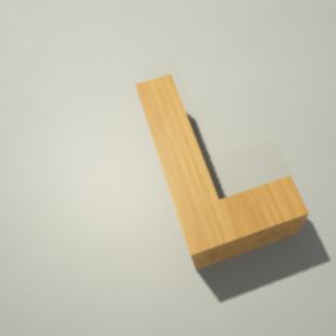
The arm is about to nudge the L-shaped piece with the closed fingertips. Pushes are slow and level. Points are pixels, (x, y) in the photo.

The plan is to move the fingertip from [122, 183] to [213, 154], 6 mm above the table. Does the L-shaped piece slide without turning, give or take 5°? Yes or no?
No
